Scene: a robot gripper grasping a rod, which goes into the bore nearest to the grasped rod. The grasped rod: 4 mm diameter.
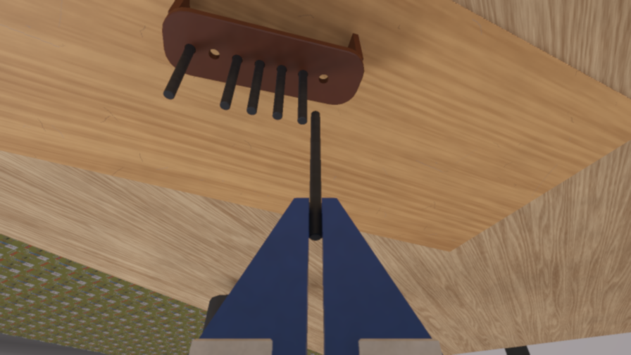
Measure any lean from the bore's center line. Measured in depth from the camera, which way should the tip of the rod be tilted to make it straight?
Toward the camera
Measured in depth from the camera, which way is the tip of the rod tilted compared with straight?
Away from the camera
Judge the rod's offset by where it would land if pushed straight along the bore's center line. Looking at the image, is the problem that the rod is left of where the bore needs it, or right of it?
It's left of it.
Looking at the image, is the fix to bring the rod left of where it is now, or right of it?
The fix is to bring it right.
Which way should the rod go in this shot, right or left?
It should go right.
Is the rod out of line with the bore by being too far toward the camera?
No
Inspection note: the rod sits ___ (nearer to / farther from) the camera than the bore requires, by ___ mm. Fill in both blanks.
Farther from, 1.4 mm
